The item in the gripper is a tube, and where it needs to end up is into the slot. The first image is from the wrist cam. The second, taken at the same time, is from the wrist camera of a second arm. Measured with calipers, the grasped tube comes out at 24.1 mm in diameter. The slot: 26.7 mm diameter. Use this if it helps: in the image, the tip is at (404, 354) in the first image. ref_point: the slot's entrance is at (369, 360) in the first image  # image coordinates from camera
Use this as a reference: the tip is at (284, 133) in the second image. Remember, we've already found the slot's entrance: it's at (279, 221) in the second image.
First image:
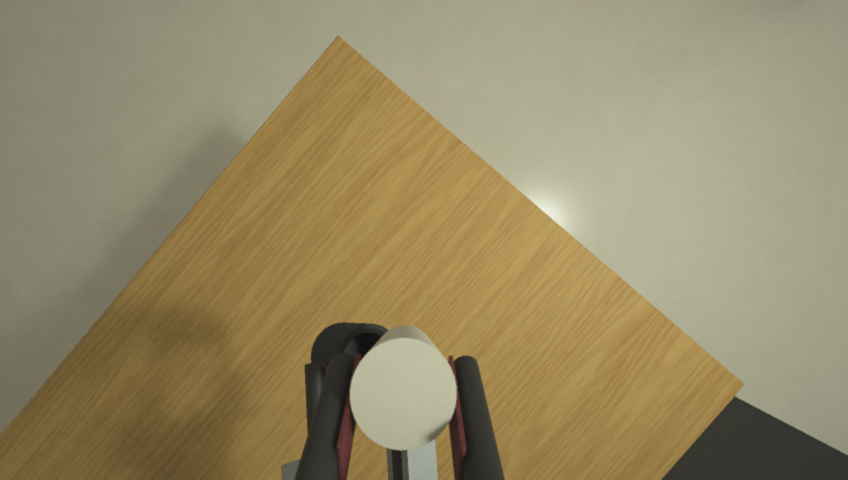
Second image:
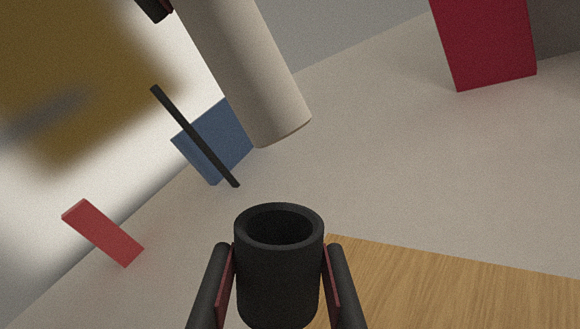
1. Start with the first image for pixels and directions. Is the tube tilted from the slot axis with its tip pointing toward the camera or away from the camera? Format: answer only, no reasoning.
away
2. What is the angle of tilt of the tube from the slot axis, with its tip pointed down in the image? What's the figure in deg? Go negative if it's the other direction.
-7
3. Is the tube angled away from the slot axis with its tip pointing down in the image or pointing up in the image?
up
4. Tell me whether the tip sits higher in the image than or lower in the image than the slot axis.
higher
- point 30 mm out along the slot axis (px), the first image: (399, 367)
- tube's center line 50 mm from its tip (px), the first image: (404, 374)
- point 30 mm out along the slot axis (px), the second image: (280, 147)
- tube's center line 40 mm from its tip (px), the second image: (227, 28)
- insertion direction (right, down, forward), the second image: [-0.03, 0.95, 0.31]
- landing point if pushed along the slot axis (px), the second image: (282, 214)
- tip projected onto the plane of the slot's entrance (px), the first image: (370, 348)
